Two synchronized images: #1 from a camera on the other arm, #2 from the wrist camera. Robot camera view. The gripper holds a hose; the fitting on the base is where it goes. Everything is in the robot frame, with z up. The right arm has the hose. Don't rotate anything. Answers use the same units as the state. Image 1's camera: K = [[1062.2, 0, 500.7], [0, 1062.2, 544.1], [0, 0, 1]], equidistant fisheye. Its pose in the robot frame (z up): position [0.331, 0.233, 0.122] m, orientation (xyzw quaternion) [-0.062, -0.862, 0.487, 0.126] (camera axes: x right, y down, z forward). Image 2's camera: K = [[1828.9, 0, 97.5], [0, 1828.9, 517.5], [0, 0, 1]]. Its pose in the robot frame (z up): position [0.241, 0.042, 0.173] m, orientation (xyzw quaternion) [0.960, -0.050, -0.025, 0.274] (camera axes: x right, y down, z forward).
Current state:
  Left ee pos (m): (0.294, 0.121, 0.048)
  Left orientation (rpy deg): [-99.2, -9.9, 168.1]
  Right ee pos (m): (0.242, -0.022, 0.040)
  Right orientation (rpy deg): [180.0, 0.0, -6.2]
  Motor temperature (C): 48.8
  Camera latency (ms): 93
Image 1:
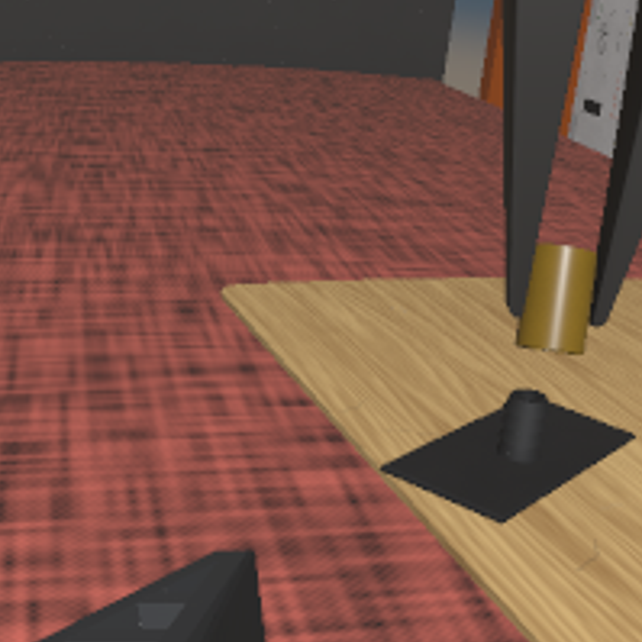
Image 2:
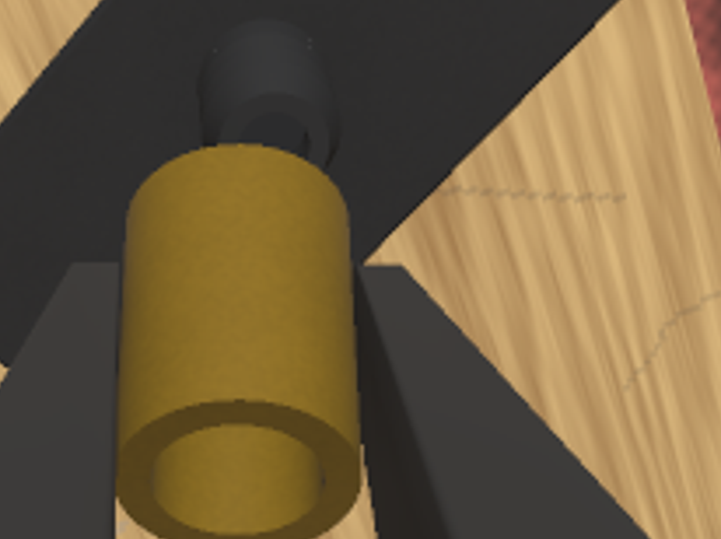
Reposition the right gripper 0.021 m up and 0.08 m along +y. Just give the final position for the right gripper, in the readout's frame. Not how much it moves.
(0.242, 0.058, 0.061)
